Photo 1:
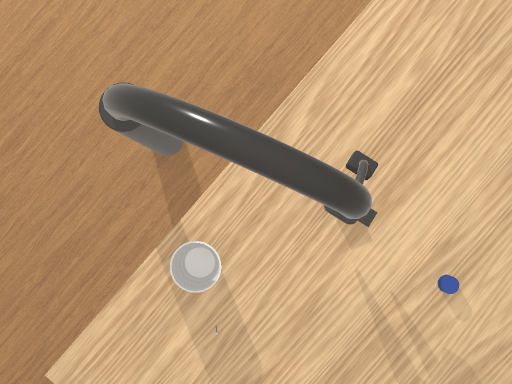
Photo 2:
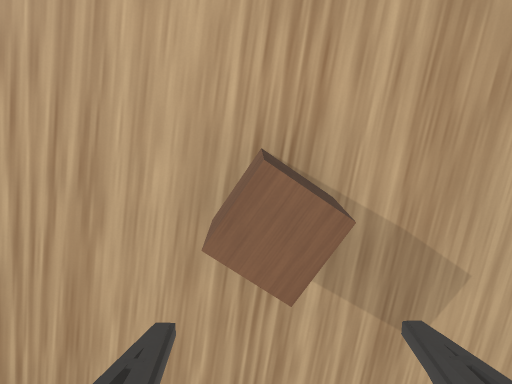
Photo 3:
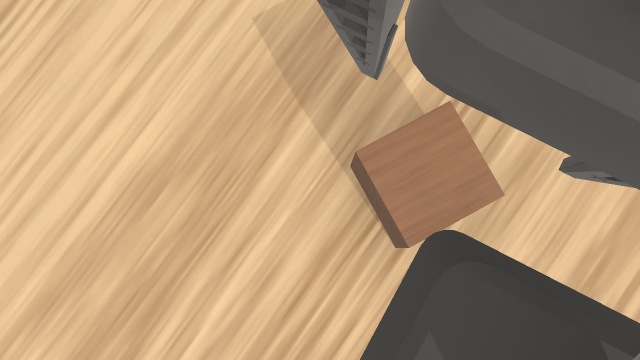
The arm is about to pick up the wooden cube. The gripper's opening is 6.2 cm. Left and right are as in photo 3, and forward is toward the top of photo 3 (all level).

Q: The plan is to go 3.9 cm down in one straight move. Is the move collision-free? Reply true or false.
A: true
